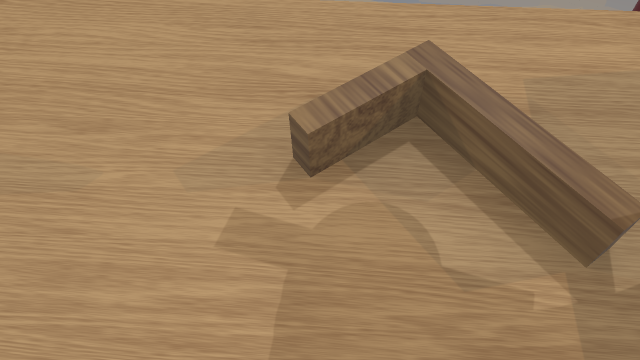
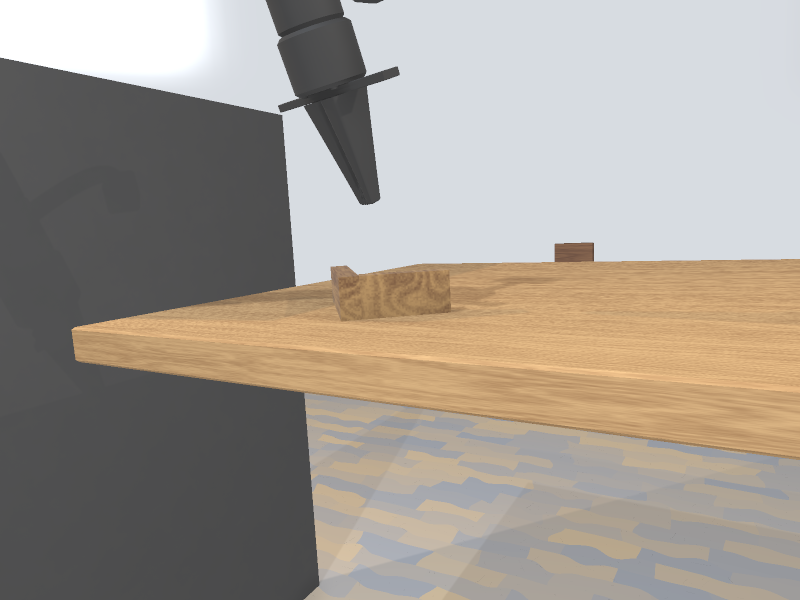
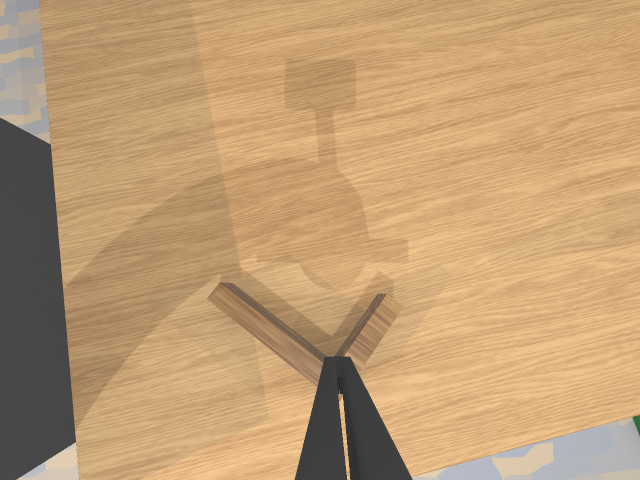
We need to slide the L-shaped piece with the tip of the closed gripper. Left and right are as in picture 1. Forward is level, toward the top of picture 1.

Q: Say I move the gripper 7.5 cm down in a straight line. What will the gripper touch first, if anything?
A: The L-shaped piece
